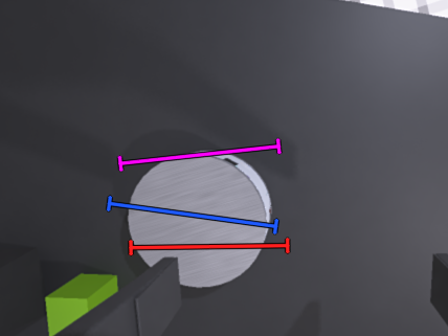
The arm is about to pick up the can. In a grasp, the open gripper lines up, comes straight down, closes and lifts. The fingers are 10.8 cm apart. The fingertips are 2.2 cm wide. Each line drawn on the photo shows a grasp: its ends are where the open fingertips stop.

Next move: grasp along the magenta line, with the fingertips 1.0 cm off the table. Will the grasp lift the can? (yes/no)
no
